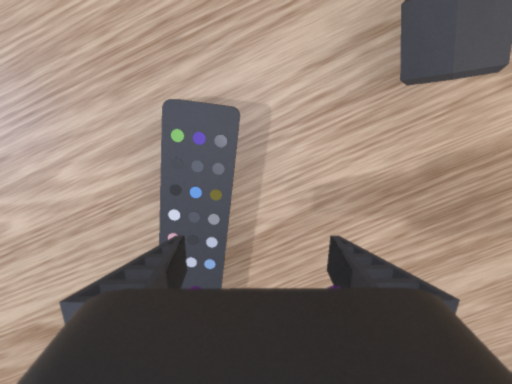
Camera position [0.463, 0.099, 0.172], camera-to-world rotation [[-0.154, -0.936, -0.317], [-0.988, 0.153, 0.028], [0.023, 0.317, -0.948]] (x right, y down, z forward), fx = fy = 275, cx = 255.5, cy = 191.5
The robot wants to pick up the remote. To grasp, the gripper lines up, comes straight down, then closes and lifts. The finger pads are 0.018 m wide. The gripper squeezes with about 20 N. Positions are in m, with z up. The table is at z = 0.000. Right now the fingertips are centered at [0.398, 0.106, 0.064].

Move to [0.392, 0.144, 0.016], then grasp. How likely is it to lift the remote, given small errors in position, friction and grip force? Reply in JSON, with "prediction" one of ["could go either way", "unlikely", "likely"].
{"prediction": "could go either way"}

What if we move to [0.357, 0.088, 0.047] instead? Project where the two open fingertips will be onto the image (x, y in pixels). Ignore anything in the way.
[241, 296] and [356, 295]

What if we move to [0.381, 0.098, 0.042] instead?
[216, 255] and [333, 255]

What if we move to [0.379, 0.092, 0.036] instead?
[229, 253] and [342, 252]

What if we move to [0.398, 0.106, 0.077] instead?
[178, 271] and [337, 271]

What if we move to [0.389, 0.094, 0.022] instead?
[223, 226] and [329, 226]

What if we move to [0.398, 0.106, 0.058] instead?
[188, 246] and [324, 246]
